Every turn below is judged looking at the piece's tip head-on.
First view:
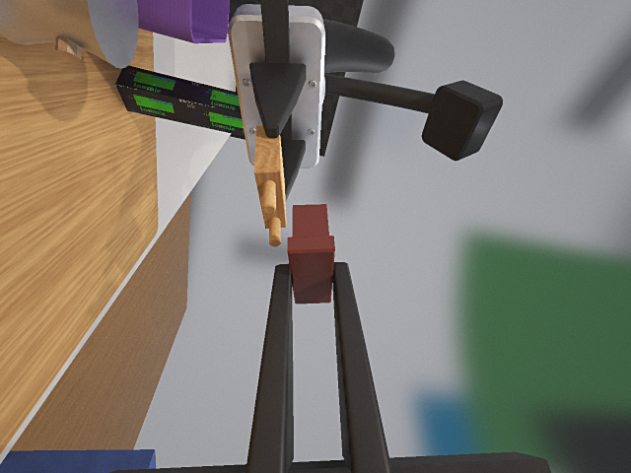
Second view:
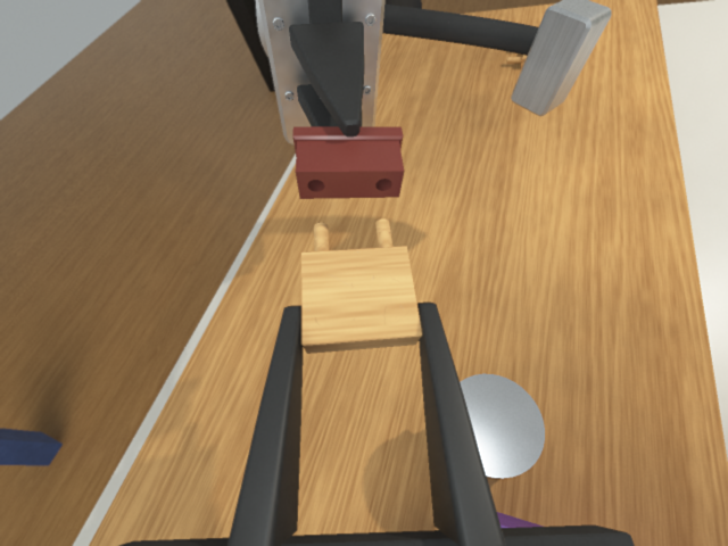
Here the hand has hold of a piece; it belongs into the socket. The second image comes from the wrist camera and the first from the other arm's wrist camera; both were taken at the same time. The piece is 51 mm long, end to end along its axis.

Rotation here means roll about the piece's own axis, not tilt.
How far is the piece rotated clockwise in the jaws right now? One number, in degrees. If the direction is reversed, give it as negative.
-1
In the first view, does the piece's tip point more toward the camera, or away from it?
toward
